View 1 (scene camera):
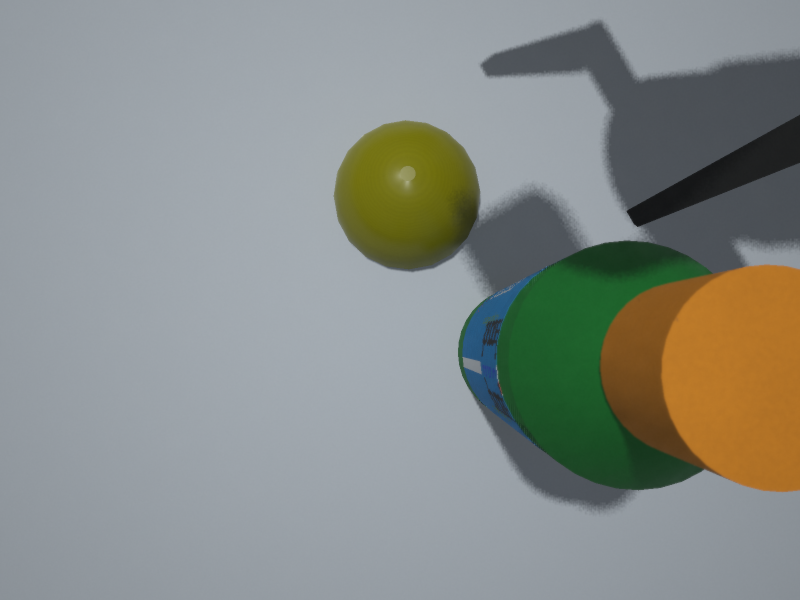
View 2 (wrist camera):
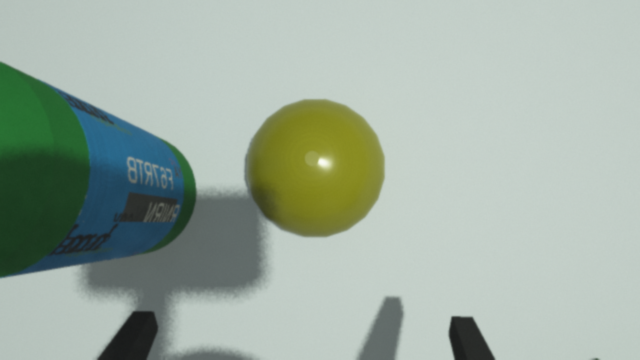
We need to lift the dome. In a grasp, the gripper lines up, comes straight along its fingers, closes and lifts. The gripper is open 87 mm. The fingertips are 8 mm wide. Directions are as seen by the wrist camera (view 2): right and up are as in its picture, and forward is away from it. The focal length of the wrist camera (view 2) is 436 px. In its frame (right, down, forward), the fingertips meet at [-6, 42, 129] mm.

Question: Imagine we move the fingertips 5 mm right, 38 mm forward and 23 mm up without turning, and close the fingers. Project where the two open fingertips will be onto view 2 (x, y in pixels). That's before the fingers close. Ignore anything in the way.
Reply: [206, 229] and [433, 231]

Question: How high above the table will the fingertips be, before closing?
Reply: 8 mm

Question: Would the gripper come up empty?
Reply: Yes
